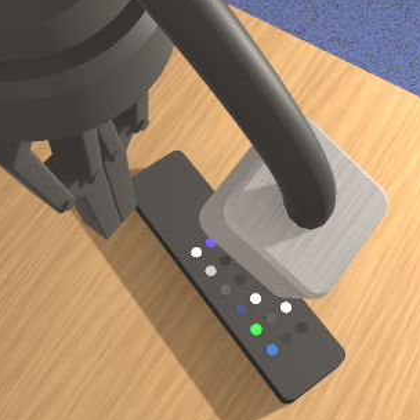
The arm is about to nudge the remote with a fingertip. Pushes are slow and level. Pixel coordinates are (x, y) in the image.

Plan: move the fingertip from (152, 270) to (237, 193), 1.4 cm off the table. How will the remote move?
It slides, and turns clockwise by about 40° (seen from above).
